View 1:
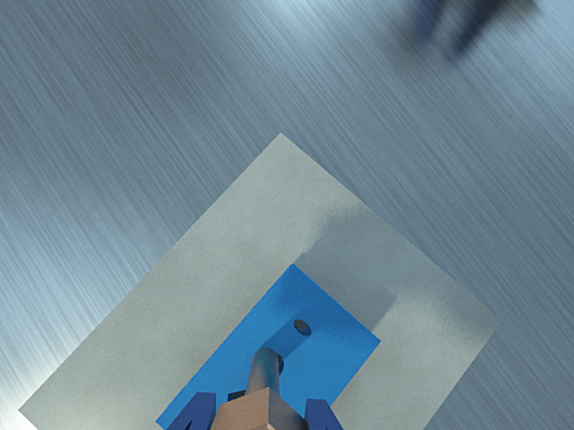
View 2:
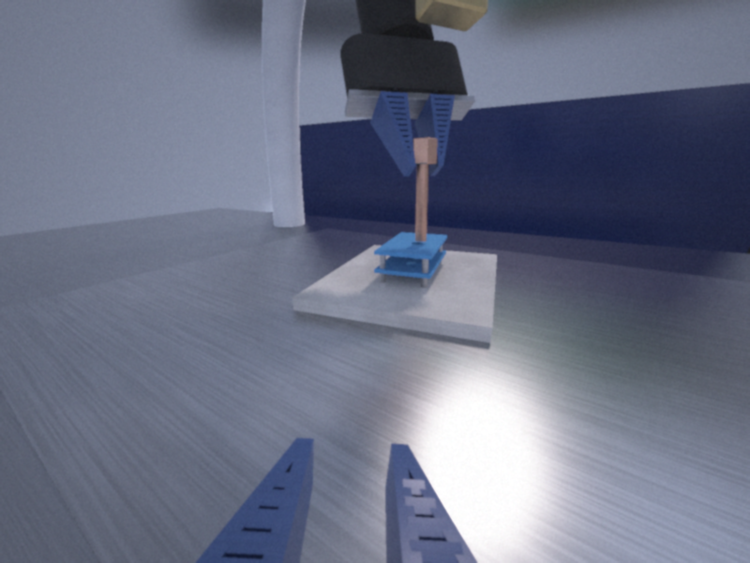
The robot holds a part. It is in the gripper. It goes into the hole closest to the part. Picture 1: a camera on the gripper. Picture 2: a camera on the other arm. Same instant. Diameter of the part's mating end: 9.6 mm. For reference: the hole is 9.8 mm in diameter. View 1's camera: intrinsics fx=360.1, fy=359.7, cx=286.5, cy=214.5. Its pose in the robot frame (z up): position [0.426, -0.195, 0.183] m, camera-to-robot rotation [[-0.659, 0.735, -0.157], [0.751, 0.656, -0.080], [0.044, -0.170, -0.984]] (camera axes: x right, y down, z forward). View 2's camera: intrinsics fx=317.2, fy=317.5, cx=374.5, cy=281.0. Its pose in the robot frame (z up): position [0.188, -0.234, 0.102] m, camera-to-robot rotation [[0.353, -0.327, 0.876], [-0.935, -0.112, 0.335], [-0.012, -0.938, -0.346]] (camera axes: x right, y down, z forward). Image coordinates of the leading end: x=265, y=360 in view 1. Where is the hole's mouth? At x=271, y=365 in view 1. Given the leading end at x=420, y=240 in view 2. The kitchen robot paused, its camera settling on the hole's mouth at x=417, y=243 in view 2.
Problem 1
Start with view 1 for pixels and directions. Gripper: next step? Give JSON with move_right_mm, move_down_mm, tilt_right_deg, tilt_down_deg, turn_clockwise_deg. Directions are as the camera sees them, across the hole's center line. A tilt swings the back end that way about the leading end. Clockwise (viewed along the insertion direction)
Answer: {"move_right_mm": 2.3, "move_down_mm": 2.3, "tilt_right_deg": 0, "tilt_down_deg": -2, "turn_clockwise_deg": 0}
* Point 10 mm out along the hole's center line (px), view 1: x=271, y=372
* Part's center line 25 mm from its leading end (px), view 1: x=263, y=382
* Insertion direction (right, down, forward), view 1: [-0.04, 0.17, 0.98]
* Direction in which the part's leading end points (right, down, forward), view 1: [-0.04, 0.14, 0.99]
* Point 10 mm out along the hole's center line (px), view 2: x=417, y=231
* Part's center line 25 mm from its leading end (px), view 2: x=421, y=210
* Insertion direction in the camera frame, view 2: [0.01, 0.94, 0.35]
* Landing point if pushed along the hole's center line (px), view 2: x=420, y=243
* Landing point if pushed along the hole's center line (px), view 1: x=265, y=359
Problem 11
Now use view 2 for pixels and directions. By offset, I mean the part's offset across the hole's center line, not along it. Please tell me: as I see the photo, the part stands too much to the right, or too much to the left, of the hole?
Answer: Too much to the right
